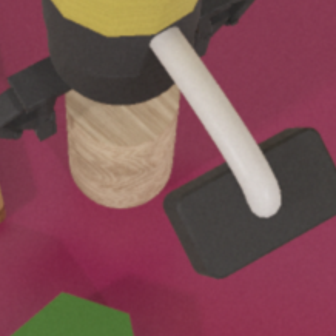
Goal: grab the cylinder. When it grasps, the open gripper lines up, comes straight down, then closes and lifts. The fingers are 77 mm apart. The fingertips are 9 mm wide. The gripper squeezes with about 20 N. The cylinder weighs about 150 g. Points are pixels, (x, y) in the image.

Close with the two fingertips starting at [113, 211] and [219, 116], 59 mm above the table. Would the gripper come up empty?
Yes
